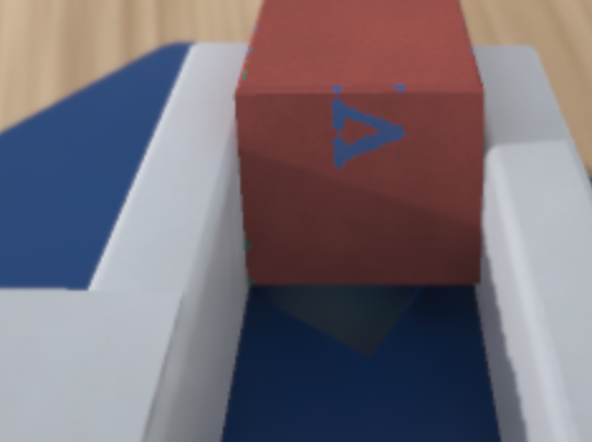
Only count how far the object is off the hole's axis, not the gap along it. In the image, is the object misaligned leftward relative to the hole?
No
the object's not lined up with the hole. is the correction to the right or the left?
to the left
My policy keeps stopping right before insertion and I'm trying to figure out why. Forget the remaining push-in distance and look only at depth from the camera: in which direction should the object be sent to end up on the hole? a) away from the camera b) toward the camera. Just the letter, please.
a
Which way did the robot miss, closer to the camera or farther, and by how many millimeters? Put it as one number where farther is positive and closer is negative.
-2 mm
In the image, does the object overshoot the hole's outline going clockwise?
No.
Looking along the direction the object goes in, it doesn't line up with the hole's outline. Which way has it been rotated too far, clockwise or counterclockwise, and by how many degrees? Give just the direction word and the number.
counterclockwise 33
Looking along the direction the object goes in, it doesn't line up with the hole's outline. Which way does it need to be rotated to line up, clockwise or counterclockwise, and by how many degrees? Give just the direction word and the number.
clockwise 33
